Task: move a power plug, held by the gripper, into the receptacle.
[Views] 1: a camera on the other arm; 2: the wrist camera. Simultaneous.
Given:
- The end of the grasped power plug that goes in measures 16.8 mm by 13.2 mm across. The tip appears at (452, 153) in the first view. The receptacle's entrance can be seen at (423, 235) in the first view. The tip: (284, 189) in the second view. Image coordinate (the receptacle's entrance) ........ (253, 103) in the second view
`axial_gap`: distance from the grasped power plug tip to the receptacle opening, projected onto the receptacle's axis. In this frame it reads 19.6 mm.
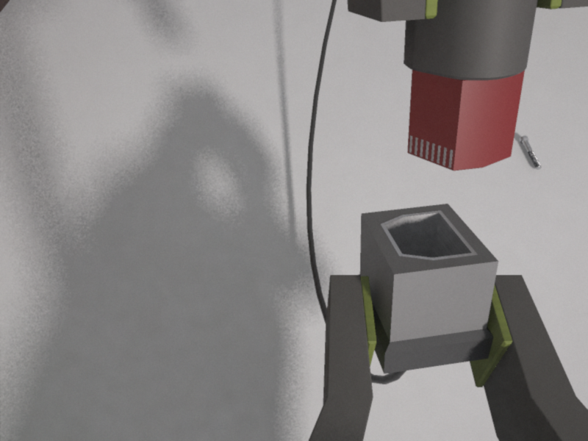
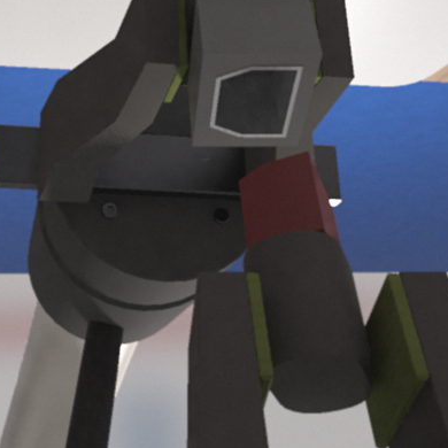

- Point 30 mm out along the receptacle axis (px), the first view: (436, 101)
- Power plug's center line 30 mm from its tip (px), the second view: (310, 337)
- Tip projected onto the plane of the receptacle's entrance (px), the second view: (270, 110)
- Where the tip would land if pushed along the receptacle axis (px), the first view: (443, 237)
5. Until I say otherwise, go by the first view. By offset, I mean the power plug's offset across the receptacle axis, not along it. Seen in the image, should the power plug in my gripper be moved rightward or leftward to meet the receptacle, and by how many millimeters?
Leftward, 4.1 mm
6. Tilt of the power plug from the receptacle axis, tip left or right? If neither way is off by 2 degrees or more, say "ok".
ok
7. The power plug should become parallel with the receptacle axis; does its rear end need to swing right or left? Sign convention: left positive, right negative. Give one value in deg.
-1
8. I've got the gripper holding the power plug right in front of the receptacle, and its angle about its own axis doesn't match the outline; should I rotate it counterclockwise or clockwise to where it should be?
Rotate it 25° clockwise.
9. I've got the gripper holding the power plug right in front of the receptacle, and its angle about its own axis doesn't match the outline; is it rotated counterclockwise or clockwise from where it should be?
It's rotated 25° counterclockwise from where it should be.
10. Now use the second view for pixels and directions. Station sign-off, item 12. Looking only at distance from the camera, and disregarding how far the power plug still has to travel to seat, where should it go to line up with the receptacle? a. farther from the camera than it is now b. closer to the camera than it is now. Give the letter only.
b
